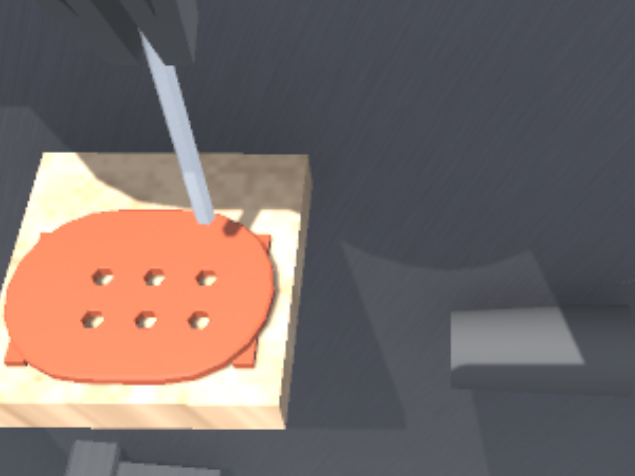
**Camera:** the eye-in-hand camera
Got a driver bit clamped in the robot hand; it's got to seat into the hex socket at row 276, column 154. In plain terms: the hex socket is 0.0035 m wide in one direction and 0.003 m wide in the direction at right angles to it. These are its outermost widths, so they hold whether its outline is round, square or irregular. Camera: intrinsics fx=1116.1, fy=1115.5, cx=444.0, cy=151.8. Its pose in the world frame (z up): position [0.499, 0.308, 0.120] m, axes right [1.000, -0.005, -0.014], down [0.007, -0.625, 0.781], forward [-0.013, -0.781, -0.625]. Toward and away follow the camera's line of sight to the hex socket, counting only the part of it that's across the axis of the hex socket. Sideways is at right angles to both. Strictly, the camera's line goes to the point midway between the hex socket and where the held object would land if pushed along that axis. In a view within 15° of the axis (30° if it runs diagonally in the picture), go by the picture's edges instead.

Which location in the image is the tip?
(205, 217)
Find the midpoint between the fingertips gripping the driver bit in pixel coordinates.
(154, 39)
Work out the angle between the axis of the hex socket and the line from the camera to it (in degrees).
35°
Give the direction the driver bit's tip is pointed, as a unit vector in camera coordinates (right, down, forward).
[-0.02, 0.57, 0.82]
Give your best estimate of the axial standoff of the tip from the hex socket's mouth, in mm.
11 mm
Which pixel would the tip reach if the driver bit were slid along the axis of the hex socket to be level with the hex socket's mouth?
(217, 258)
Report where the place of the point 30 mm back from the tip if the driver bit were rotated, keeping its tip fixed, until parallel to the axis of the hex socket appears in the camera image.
(164, 82)
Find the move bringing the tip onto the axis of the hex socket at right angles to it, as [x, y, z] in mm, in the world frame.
[-9.3, 0.0, 3.4]
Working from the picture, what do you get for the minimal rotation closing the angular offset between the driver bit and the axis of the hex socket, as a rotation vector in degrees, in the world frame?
[-4, 0, 2]
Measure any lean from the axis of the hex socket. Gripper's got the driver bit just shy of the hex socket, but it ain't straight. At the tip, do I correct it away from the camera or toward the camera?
Toward
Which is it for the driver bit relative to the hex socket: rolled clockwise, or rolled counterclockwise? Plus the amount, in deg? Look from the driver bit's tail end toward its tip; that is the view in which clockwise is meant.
Hard to tell from this view: somewhere between 25° clockwise and 6° counterclockwise. I'd look again from closer, or from another side.
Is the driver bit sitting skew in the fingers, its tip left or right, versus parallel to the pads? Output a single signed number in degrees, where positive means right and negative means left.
-2
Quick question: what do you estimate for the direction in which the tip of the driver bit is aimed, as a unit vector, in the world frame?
[-0.03, -1.00, -0.06]
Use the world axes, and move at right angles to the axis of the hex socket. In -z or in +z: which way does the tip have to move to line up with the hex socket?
+z
